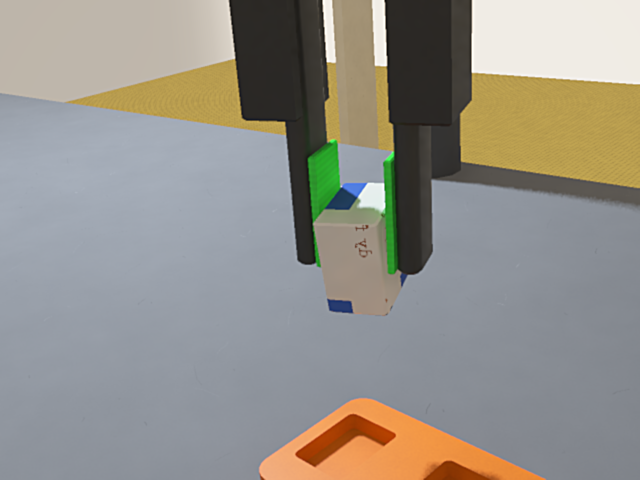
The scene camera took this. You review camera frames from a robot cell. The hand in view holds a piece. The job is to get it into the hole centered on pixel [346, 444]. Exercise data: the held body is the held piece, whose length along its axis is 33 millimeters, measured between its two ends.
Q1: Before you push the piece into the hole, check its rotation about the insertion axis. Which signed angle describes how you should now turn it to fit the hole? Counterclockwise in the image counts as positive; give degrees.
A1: -22.5°
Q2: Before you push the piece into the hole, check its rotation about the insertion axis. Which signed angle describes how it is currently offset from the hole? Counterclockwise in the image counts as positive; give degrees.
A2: +22.5°
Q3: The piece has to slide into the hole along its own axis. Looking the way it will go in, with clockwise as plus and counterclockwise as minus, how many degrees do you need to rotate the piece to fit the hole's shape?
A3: +22.5°
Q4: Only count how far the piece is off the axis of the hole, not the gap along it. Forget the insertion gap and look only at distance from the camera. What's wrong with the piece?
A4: Too far from the camera.
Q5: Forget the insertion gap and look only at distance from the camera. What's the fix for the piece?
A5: Move it toward the camera.
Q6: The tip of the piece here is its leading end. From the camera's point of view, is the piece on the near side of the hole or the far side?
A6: The far side.
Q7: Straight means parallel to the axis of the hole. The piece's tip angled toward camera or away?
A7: away
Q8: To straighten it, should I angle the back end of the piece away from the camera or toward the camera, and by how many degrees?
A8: Away from the camera, 5.0 degrees
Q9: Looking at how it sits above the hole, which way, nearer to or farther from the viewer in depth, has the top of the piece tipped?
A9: Toward the viewer
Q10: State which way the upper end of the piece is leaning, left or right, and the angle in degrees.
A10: Left, 4.8 degrees
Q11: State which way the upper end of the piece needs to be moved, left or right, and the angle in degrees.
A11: Right, 4.8 degrees
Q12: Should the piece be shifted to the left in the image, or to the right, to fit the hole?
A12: It should be shifted to the left.
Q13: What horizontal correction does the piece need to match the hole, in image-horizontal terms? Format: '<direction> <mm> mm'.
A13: left 11.6 mm
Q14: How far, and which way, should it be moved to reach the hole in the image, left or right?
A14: 11.6 mm left
